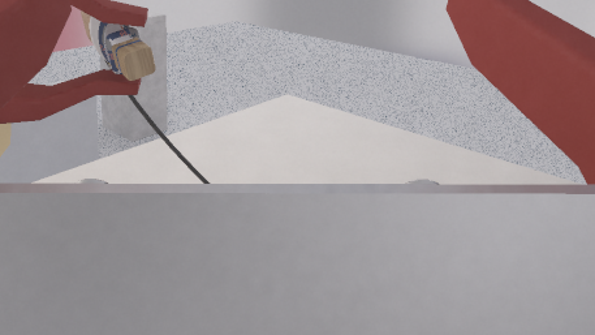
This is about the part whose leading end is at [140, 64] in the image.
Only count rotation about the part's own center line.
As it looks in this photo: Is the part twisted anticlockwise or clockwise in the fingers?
anticlockwise
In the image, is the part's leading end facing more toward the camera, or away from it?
toward
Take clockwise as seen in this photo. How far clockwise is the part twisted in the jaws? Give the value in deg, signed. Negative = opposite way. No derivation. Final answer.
-18
